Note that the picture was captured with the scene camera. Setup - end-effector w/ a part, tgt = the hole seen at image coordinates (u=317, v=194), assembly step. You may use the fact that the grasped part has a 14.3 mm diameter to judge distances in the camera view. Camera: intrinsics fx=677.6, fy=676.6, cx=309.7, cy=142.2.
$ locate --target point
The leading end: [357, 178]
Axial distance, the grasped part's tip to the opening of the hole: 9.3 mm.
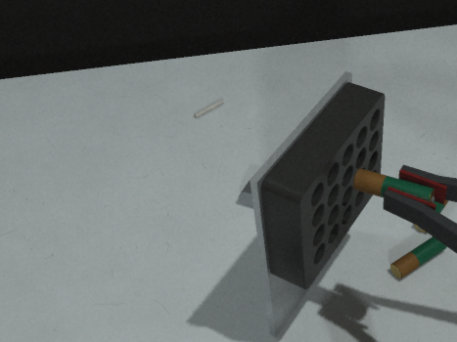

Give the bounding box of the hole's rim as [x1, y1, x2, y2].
[311, 182, 323, 205]
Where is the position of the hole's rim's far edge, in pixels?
[321, 195]
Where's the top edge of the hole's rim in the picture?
[322, 183]
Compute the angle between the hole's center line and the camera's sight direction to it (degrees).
69
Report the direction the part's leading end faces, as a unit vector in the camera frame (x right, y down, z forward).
[-0.89, -0.24, 0.38]
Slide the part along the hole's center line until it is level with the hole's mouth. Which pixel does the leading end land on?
[344, 173]
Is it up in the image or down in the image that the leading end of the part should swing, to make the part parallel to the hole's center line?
Up
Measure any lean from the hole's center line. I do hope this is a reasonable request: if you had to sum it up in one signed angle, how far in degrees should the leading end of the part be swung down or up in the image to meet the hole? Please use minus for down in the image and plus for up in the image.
+5°
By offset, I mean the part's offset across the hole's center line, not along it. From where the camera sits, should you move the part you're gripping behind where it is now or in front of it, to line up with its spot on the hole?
In front
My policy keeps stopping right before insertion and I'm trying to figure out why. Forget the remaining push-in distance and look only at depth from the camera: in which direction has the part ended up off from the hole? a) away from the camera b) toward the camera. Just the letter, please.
a
